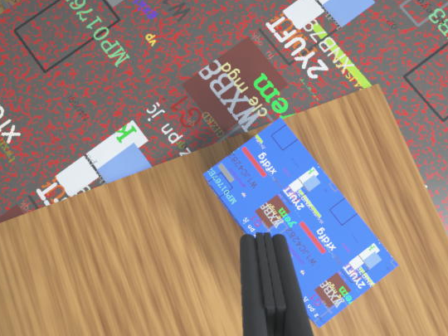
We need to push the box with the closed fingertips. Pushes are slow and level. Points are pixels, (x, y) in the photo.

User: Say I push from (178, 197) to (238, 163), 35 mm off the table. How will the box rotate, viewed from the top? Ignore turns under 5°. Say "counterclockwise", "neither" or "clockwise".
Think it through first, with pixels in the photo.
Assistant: In the photo, it goes mostly right.
The center of mass is at (291, 220).
The push's line passes above the center of mass.
Pushing right, above the center of mass, turns it clockwise.
Answer: clockwise
